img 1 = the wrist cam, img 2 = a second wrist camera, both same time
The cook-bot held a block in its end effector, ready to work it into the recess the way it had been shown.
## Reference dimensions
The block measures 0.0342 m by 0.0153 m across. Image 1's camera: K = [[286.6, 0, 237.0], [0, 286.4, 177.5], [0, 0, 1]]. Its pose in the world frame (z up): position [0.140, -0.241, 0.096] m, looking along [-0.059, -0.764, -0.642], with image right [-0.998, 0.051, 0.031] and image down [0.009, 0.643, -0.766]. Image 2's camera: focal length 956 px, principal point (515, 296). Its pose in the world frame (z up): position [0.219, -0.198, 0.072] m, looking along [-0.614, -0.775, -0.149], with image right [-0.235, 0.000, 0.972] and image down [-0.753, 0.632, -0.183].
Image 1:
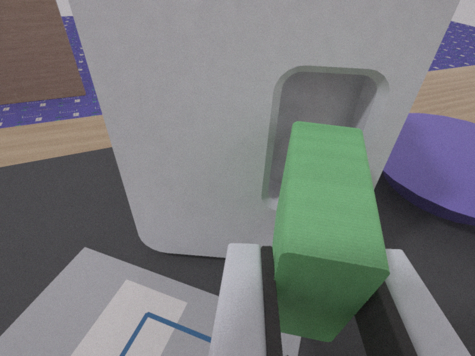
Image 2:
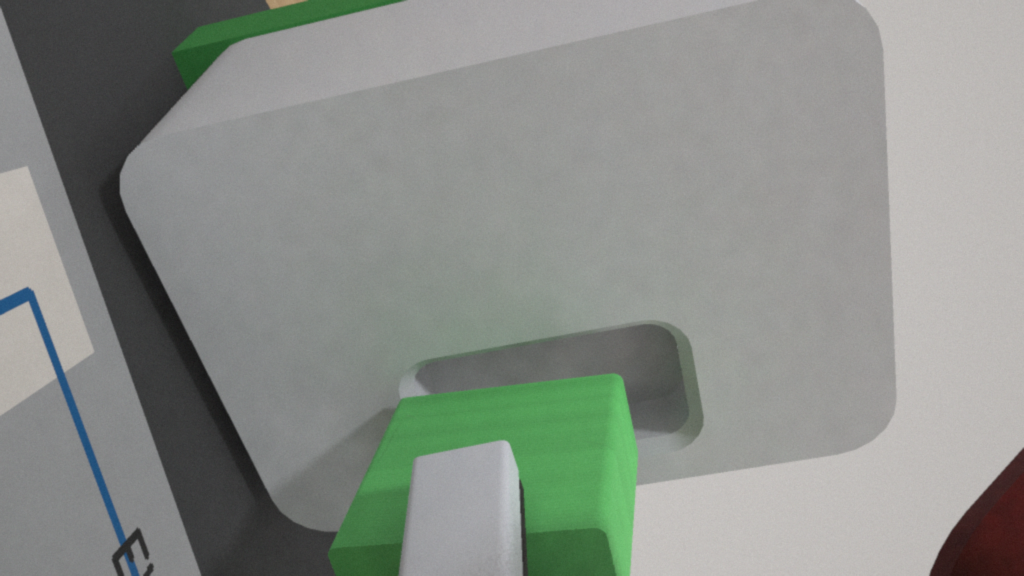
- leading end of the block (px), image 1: (312, 179)
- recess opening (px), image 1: (315, 153)
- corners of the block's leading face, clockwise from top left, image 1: (293, 120), (364, 129), (326, 222), (275, 214)
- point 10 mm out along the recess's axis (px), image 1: (321, 178)
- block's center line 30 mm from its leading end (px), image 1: (311, 290)
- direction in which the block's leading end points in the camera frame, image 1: [0.19, -0.70, 0.69]
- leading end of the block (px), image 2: (517, 428)
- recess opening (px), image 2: (552, 407)
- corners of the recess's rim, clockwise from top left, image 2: (404, 374), (673, 326), (694, 439), (443, 479)
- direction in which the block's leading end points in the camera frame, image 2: [0.15, -0.45, 0.88]
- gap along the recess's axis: 4.0 mm
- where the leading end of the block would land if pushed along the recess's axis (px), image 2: (518, 411)
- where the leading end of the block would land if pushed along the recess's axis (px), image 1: (310, 169)

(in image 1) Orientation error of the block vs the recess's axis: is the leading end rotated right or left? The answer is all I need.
right

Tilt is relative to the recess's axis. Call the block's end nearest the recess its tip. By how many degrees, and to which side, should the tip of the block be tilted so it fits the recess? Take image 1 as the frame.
8° to the left

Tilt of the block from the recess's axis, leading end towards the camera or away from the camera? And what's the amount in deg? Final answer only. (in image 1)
towards, 3 deg

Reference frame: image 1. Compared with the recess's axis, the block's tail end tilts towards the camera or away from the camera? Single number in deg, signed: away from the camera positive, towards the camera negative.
3

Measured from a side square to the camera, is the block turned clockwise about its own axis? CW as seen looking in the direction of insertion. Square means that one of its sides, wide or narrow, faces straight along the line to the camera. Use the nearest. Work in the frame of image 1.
yes

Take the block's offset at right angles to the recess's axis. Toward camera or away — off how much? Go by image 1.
4.8 mm away from the camera.
